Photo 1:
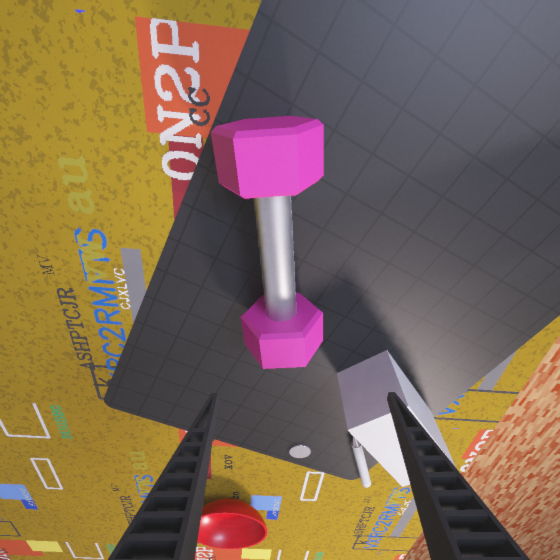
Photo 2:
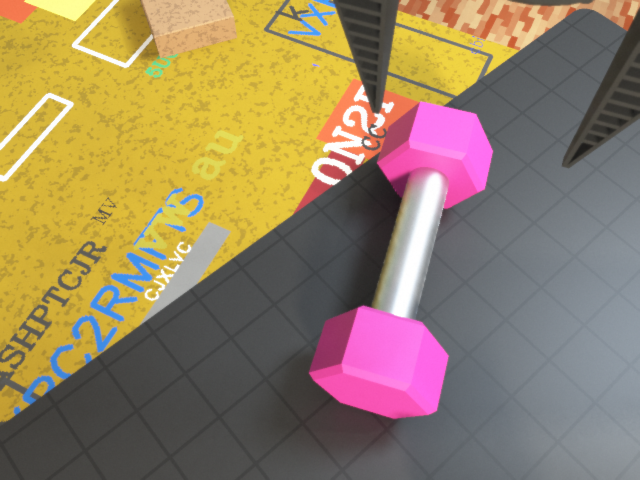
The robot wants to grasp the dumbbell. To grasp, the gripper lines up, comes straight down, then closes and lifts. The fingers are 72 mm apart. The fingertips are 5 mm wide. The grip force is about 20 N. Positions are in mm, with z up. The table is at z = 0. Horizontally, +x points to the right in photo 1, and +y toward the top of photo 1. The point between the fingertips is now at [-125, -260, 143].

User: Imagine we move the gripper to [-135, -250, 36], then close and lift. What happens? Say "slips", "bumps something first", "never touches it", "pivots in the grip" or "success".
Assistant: slips
